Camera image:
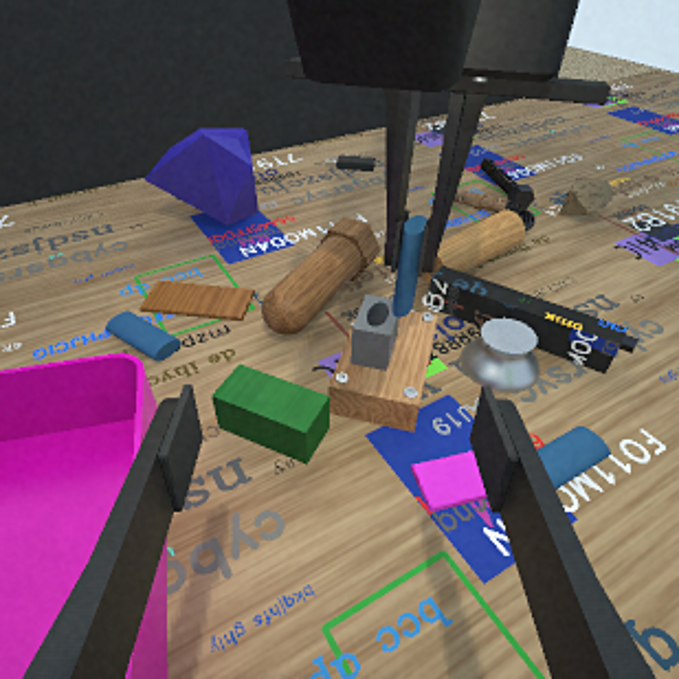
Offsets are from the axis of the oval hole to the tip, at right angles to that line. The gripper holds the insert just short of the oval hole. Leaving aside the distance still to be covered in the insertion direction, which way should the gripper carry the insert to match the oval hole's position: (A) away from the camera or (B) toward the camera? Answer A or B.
B

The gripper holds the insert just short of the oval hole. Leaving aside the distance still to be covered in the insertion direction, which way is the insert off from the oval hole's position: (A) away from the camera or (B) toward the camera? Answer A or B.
A

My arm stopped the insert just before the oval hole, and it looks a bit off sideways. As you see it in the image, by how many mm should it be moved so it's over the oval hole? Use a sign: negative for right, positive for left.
+12 mm
